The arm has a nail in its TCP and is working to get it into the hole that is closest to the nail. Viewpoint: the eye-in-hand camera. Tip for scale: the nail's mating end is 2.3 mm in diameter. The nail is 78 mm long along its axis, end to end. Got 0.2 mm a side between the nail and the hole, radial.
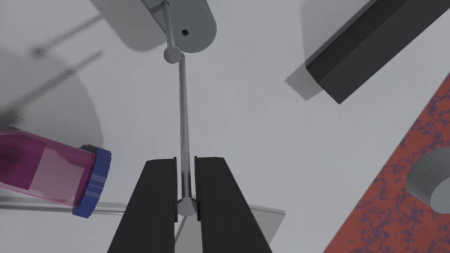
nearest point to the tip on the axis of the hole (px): [188, 48]
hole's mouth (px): [184, 32]
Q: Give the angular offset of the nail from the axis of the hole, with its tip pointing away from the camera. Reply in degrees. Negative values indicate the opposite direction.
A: -4
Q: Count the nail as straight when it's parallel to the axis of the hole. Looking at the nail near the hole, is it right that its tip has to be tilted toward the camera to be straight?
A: No
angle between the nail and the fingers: 0°
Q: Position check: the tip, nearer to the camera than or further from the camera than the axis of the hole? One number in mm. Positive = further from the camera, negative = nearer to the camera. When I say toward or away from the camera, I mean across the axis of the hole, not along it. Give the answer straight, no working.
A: 0.8
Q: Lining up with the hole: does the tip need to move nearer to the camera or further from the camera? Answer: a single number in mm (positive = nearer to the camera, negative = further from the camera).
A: 0.8
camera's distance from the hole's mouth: 17.9 cm
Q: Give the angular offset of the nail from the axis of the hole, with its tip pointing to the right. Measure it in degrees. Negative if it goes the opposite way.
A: 4
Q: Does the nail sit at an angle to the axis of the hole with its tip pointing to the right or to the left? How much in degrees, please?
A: 4° right
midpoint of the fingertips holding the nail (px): [185, 165]
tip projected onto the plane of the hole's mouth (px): [178, 36]
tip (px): [181, 52]
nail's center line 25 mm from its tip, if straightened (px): [187, 81]
